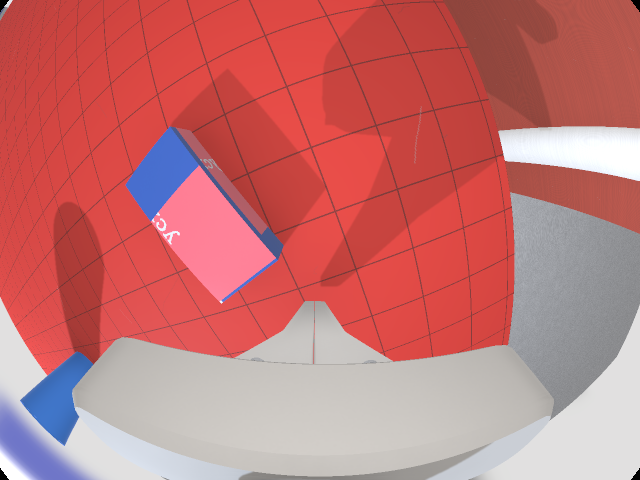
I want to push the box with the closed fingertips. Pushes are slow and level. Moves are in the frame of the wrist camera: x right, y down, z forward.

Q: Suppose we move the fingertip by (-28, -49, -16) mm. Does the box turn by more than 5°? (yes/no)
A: yes

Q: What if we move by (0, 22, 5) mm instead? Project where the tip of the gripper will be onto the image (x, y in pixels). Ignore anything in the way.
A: (315, 337)
